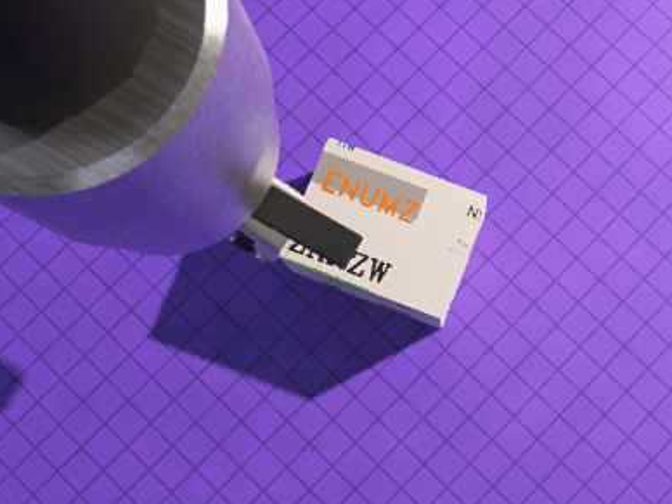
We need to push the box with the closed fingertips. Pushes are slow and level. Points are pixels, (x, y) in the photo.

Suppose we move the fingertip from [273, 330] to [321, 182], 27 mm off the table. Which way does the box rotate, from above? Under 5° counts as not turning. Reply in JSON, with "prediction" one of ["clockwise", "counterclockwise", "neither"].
{"prediction": "clockwise"}

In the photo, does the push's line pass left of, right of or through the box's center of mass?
Left of it
